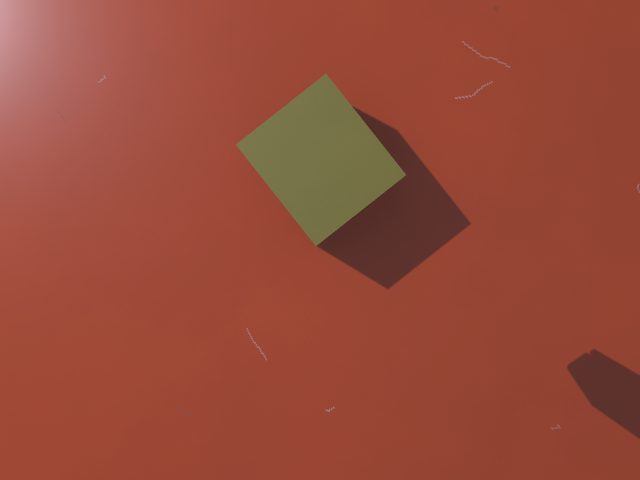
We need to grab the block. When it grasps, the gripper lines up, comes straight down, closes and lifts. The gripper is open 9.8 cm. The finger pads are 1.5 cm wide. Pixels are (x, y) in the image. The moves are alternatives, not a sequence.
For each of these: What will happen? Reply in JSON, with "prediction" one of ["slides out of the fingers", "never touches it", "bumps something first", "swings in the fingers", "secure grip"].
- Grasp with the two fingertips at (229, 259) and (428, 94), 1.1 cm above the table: {"prediction": "secure grip"}
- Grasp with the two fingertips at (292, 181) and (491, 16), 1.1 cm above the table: {"prediction": "bumps something first"}
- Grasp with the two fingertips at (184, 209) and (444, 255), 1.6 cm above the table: {"prediction": "slides out of the fingers"}
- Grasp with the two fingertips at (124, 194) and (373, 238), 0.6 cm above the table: {"prediction": "slides out of the fingers"}
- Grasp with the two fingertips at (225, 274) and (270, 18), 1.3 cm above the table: {"prediction": "slides out of the fingers"}
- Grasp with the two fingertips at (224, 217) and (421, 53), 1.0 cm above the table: {"prediction": "secure grip"}
